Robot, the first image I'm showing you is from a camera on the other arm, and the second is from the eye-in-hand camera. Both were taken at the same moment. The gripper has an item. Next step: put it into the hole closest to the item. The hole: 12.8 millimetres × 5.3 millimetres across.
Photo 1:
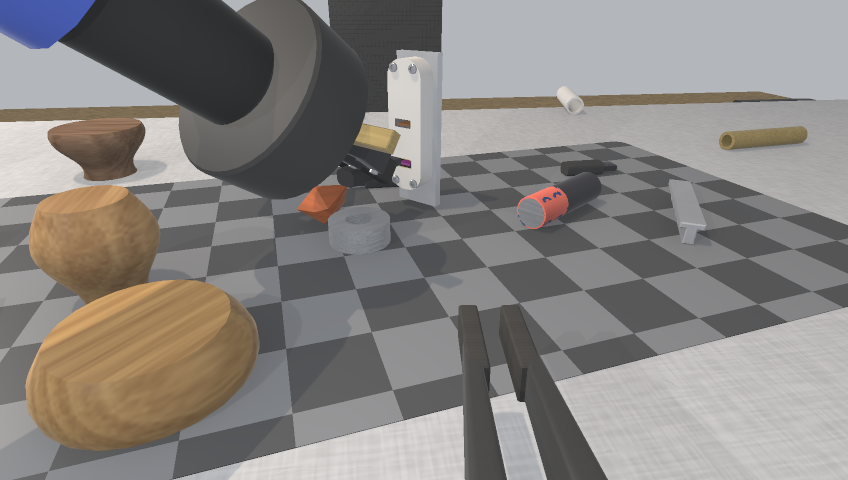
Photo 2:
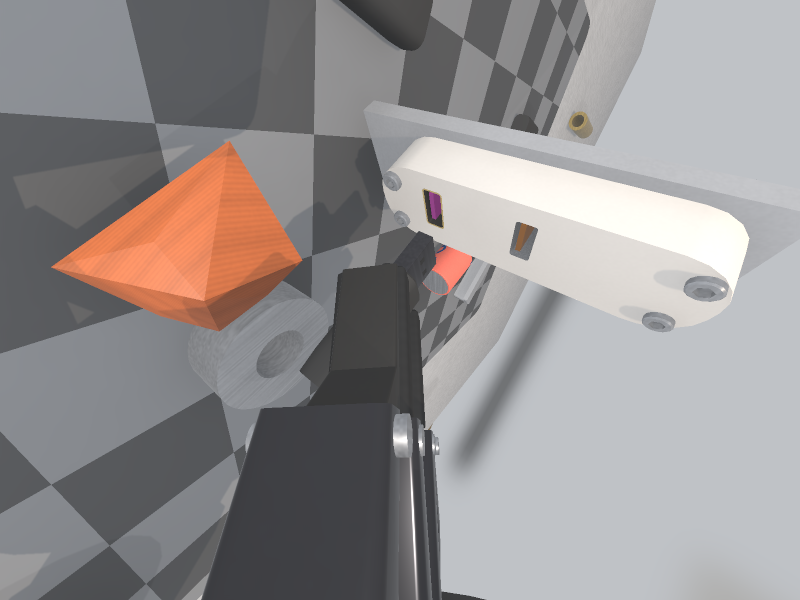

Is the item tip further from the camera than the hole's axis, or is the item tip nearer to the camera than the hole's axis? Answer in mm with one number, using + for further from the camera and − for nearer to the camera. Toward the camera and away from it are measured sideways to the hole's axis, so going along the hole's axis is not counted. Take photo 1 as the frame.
-3.5

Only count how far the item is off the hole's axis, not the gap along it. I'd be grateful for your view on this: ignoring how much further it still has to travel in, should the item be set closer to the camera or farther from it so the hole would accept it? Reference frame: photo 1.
farther

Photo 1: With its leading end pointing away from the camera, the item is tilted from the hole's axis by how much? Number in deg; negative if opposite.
0.3

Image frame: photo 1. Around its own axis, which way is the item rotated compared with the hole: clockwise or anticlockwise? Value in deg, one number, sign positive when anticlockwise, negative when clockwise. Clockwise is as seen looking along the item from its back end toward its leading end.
-1.1

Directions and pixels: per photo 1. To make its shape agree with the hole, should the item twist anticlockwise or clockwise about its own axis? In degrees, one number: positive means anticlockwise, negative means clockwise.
1.1

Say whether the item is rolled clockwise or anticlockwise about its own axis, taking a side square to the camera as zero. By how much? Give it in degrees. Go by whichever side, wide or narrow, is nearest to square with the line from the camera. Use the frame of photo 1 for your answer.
clockwise, 27.1 deg

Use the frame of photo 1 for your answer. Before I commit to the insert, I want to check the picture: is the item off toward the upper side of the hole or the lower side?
It's off toward the upper side in the picture.

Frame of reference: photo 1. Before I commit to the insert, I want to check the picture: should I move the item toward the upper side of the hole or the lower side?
Move it toward the lower side in the picture.
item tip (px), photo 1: (393, 159)
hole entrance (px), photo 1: (403, 162)
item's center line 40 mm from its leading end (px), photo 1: (350, 176)
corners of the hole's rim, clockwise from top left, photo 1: (395, 157), (410, 160), (410, 168), (395, 164)
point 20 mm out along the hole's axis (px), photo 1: (383, 170)
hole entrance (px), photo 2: (433, 209)
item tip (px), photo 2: (428, 247)
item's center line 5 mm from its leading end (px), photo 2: (417, 261)
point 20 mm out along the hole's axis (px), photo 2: (393, 261)
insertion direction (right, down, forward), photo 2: [0.57, -0.77, 0.29]
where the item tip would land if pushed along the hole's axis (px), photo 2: (449, 219)
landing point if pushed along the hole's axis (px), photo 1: (404, 155)

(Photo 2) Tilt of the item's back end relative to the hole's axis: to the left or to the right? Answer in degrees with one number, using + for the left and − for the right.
0.2
